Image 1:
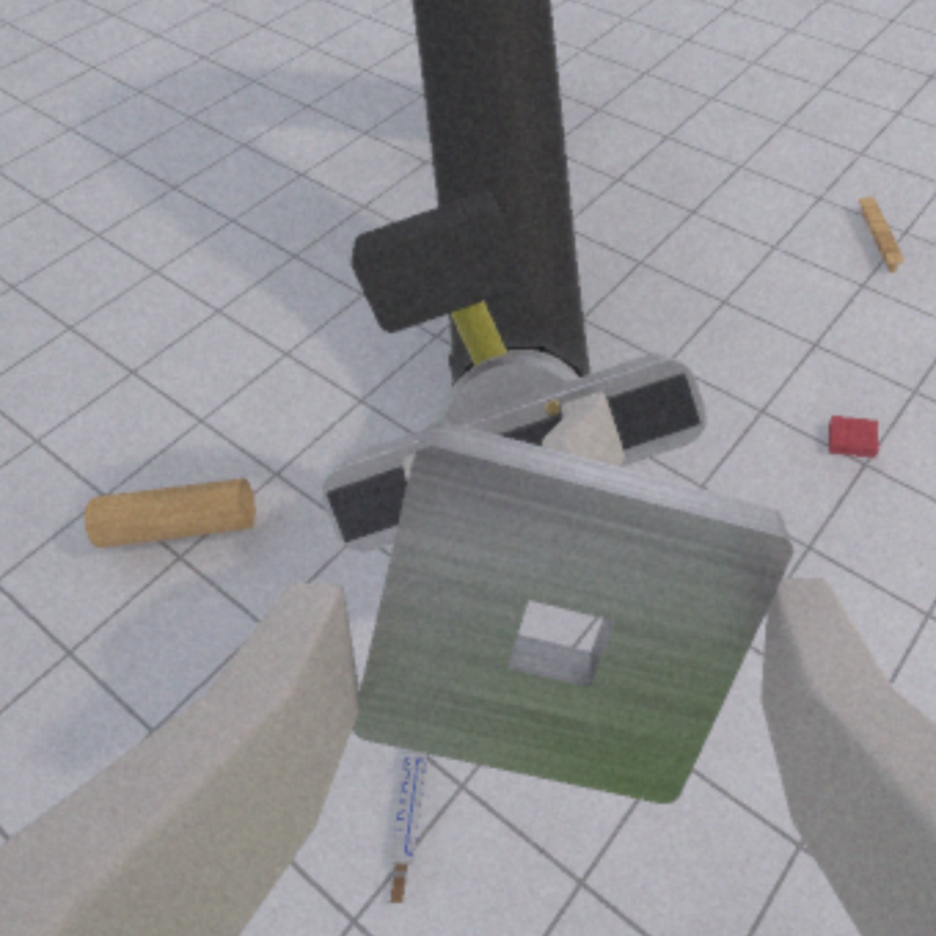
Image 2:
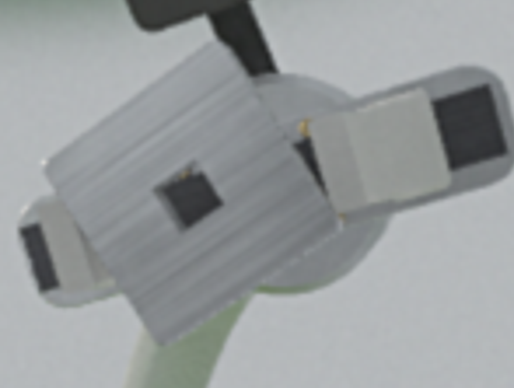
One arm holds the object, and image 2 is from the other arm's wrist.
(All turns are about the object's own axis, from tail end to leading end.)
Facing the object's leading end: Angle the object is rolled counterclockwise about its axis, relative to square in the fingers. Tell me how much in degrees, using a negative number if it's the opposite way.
17.4
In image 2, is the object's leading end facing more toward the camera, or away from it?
toward
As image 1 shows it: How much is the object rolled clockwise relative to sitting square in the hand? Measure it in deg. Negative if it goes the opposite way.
17.4
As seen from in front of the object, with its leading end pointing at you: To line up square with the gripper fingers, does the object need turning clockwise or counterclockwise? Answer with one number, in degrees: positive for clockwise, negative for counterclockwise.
17.4
